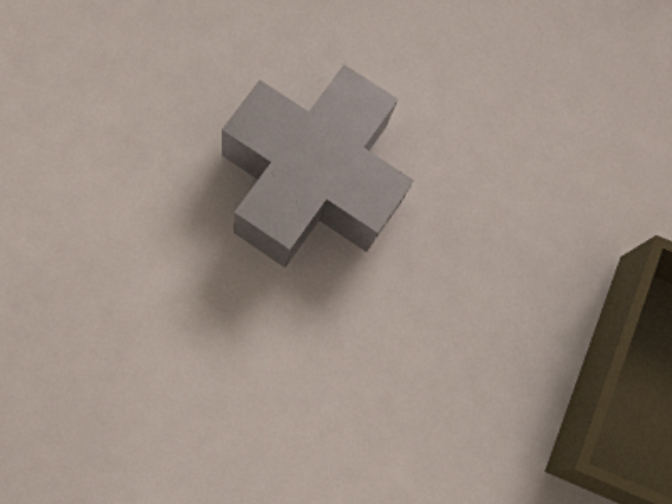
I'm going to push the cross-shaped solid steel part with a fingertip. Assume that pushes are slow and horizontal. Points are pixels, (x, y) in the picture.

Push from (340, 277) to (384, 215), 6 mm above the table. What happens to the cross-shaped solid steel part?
It slides, and turns counterclockwise by about 30° (seen from above).
